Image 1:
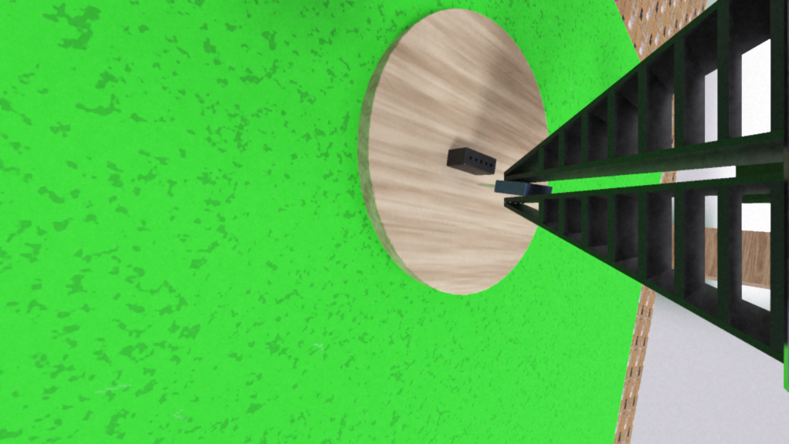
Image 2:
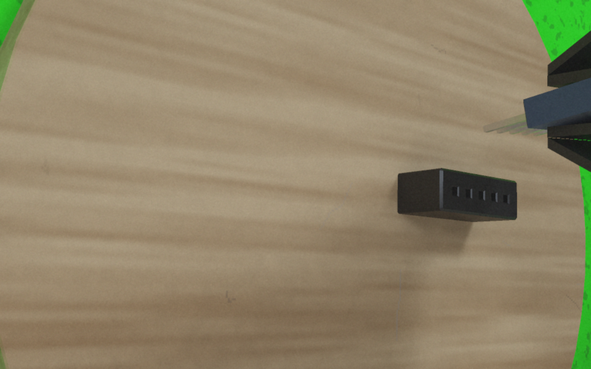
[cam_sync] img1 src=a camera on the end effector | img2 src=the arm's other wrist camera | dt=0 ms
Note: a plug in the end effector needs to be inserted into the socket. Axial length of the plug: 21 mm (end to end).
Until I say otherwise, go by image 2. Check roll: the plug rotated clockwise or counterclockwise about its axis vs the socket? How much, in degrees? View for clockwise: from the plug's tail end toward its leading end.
6° counterclockwise

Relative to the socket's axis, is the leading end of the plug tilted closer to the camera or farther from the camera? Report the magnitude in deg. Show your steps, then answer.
Leading end at [510, 131]
10 mm back along its center line: [564, 116]
If it were straight, that would be at [564, 122]
The difference has a component of 0.5 px farther from the camera
At about 3.44 px/mm, that's 0.5 / 3.44 = 0.1 mm
Its tail end leans asin(0.1 / 10) = 1° that way, so its leading end points closer to the camera
So: 1° closer

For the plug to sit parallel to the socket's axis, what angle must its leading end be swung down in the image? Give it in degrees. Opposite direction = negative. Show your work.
Leading end at [510, 131]
10 mm back along its center line: [564, 116]
If it were straight, that would be at [564, 122]
The difference has a component of 6.6 px up in the image
At about 6.32 px/mm, that's 6.6 / 6.32 = 1.0 mm
Its tail end leans asin(1.0 / 10) = 6° that way, so its leading end points down in the image
So: -6

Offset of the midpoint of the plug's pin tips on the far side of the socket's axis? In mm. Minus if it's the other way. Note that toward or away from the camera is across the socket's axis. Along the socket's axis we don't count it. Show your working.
Image 2: leading end at [510, 131], socket at [481, 195]
Image 1: leading end at [489, 185], socket at [481, 161]
Let g be the gap along the axis, d the offset away from image 2's camera, and s the offset downward in image 2
s ≈ -10.2 mm
In image 2 it looks 5.7 mm out along the axis: 0.8 g + 0.6 d + 0.03 s = 5.7
In image 1 it looks 2.7 mm out along the axis: 0.8 g - 0.6 d + 0.05 s = 2.7
Solving: g = 5.8 mm, d = 2.3 mm
So: 2.3

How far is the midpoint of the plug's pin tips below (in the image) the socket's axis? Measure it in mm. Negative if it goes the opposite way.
-10.2

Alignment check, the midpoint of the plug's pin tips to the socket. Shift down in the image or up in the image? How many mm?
10.2 mm down
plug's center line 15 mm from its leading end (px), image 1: [523, 189]
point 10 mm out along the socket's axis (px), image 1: [502, 159]
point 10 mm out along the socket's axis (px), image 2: [532, 190]
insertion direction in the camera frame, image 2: [-0.62, 0.08, 0.78]
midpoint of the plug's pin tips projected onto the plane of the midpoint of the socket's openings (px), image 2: [482, 135]
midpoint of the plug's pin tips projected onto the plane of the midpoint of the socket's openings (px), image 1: [478, 185]
